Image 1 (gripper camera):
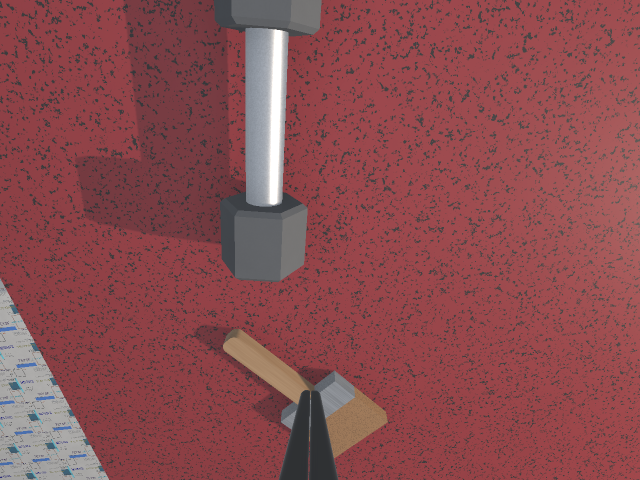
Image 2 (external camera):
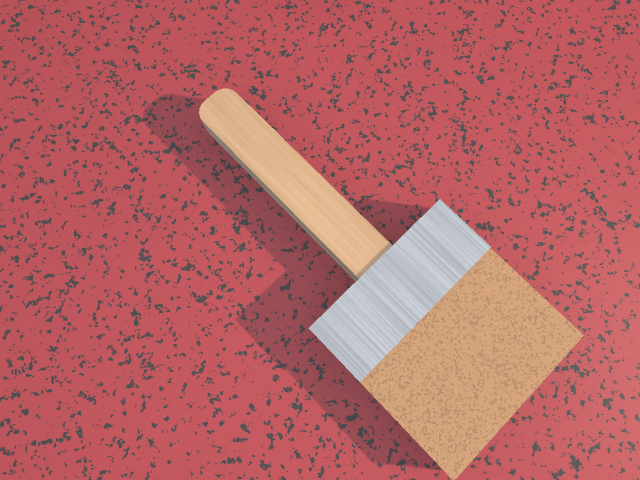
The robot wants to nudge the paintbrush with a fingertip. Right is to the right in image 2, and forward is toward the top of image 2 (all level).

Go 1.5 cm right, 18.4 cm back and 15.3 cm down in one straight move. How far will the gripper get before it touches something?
All the way
